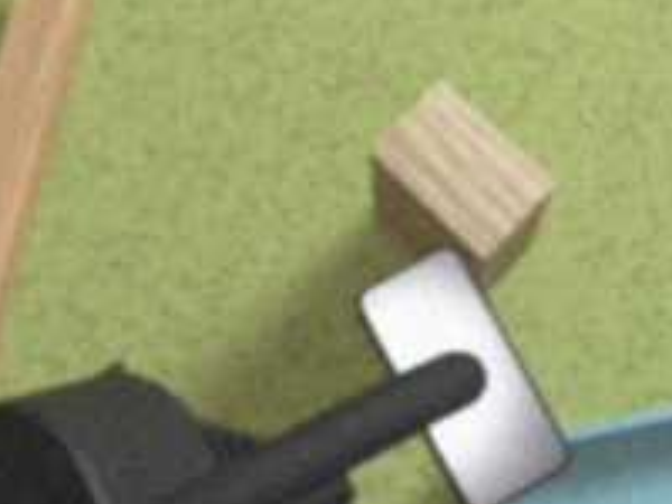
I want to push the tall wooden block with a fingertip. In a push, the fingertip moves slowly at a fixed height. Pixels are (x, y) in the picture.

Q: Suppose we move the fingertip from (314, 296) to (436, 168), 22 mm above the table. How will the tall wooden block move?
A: It slides, and turns clockwise by about 45° (seen from above).
